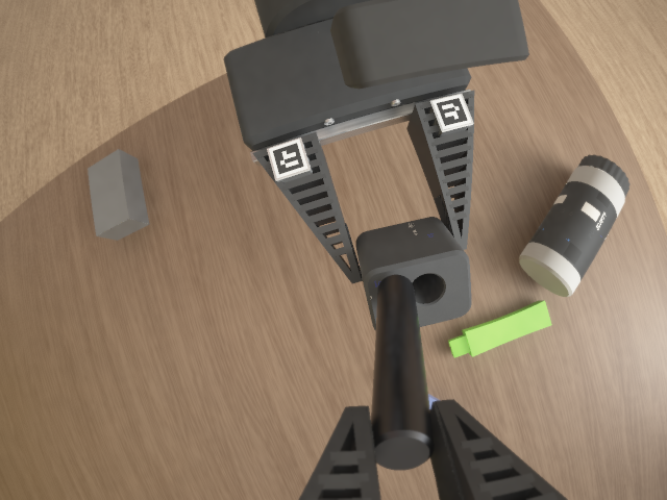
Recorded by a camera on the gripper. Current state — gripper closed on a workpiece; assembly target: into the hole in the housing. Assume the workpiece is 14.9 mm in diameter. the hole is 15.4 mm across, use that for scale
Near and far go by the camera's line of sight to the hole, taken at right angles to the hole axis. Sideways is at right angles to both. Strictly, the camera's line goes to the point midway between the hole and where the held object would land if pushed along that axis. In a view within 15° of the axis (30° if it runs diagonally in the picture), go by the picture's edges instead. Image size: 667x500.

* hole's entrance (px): (427, 289)
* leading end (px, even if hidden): (395, 289)
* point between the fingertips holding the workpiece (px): (398, 420)
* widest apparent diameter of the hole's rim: 36 px
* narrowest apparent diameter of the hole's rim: 29 px
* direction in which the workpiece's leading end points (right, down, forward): [0.12, -0.35, 0.93]
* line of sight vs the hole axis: 35 deg
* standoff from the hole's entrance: 2.9 mm
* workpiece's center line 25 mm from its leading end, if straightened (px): (407, 326)
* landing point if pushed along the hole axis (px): (394, 286)
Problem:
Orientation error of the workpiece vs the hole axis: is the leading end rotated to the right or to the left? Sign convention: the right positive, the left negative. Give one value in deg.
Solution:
+6
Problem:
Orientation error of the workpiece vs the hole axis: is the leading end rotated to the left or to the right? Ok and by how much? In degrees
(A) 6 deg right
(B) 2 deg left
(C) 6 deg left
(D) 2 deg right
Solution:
A
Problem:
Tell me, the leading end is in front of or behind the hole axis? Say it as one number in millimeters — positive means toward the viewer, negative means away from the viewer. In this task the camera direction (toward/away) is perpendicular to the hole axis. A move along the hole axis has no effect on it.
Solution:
+8.1
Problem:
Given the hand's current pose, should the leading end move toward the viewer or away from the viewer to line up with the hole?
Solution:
away
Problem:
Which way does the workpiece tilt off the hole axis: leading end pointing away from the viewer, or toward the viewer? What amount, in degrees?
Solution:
8 deg away
